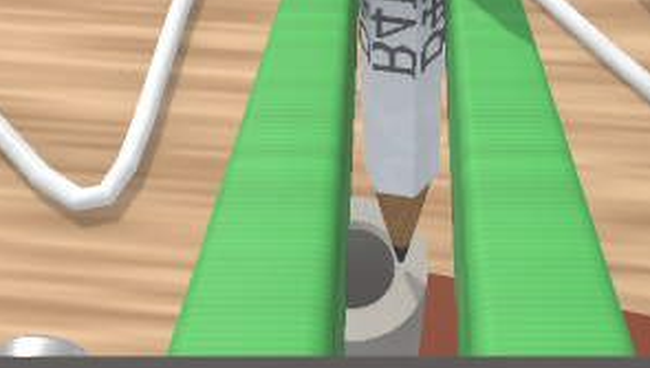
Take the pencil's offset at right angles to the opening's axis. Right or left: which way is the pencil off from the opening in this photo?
It's off to the right.
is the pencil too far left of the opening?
no
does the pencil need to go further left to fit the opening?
yes
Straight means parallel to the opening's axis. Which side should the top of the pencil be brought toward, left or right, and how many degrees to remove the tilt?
Right, 2°
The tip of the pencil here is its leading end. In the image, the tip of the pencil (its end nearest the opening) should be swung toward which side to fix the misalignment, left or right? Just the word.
left
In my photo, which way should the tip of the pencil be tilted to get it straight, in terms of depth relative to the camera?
Away from the camera
